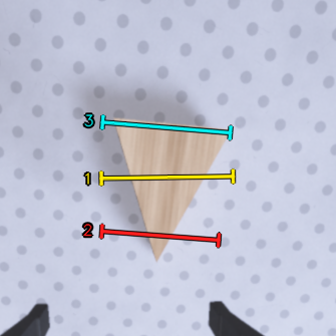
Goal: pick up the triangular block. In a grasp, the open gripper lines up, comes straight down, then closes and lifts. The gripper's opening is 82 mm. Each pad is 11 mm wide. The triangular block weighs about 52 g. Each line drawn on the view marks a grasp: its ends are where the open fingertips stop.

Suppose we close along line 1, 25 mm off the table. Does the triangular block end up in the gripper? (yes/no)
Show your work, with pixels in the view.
Open fingertips: (101, 178) and (233, 176)
Way in: clear.
The fingers overlap it by 4 mm from their tips.
Width at the pads: 49 mm
Once gripped, the pads press on it about 20° from head-on.
Weight: about 52 g
Center of mass: (164, 174), 2 mm horizontally from the middle of where it's gripped
The pads can hold that.
Answer: yes
